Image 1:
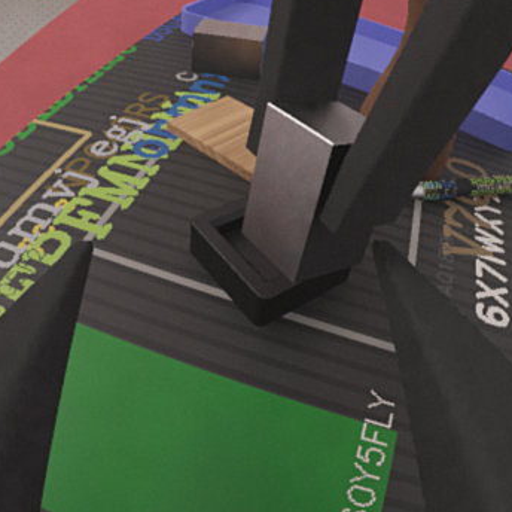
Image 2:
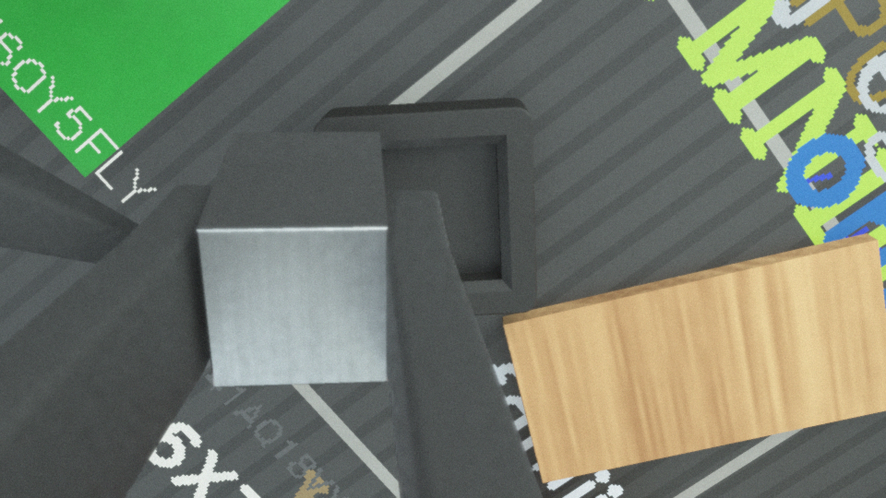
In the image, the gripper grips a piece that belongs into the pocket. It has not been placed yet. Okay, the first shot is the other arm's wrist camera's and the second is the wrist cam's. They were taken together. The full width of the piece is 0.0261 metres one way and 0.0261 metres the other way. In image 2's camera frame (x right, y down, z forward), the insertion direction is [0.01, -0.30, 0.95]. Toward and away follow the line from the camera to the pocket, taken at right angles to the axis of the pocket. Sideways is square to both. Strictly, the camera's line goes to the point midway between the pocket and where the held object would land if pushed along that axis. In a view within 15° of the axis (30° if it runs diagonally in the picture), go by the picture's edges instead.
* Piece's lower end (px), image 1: (301, 248)
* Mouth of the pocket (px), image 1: (274, 233)
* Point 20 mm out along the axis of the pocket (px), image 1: (283, 188)
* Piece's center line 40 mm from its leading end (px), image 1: (335, 123)
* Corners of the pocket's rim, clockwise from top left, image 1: (215, 223), (280, 196), (333, 243), (267, 276)
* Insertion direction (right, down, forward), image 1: [-0.08, 0.70, 0.71]
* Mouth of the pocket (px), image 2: (428, 219)
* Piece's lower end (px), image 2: (309, 198)
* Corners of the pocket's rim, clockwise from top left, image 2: (351, 152), (497, 144), (502, 282), (363, 289)
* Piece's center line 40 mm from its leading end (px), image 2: (297, 307)
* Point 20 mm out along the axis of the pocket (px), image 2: (425, 248)
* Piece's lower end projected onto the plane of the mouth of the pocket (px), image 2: (322, 179)
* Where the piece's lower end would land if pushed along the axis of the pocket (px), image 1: (292, 283)
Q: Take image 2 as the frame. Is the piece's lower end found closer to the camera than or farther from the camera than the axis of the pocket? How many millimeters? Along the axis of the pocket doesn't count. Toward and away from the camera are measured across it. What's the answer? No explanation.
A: 0 mm
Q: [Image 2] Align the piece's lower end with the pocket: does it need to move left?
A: No
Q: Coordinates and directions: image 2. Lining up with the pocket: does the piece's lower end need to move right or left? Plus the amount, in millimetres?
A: Right, 23 mm
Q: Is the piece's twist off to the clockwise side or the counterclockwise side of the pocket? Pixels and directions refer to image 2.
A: clockwise
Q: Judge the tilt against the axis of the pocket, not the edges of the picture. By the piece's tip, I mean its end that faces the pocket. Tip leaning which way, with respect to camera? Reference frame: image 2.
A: Toward the camera.
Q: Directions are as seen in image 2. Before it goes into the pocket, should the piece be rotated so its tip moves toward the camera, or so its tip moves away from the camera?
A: It should be rotated so its tip moves away from the camera.
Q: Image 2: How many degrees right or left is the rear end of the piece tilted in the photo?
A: 9° right.
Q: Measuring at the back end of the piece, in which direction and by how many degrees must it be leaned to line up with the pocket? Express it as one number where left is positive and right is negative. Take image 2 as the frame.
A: +9°
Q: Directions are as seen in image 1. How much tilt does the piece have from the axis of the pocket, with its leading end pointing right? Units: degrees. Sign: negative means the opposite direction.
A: -2
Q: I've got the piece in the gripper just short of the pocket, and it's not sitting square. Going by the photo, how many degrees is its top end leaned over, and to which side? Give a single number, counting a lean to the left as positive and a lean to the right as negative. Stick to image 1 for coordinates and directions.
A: -2°
